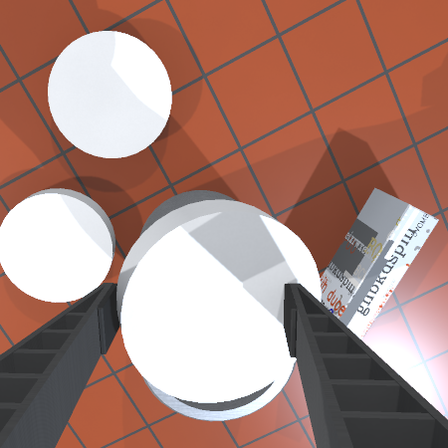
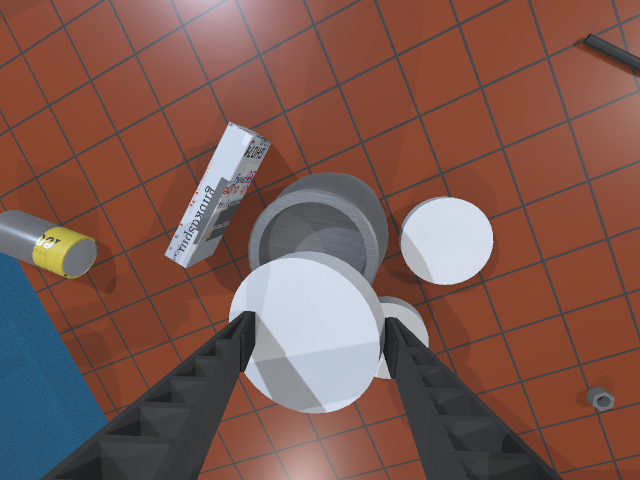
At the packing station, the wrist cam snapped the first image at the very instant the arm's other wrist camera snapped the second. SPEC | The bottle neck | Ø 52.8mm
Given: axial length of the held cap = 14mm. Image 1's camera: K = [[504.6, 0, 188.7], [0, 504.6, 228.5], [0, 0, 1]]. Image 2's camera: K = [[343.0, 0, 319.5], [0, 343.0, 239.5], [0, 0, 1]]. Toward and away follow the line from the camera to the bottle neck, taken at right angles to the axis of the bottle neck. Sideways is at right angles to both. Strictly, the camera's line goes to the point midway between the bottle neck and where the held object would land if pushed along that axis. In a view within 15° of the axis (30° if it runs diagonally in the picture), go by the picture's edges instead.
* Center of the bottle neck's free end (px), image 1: [218, 353]
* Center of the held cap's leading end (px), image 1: [212, 292]
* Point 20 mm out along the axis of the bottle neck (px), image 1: [224, 388]
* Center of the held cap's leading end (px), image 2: [312, 323]
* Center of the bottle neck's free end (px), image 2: [311, 256]
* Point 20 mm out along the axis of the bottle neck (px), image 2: [302, 270]
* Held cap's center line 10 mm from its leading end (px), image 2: [302, 333]
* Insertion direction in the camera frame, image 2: [0.13, -0.19, 0.97]
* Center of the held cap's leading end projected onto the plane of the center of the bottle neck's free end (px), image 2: [314, 315]
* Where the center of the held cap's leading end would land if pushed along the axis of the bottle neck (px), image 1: [210, 283]
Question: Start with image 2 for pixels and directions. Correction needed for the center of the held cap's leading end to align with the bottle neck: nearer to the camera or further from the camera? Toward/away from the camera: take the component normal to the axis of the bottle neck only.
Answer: Nearer
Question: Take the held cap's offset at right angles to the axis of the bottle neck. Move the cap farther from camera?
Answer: No
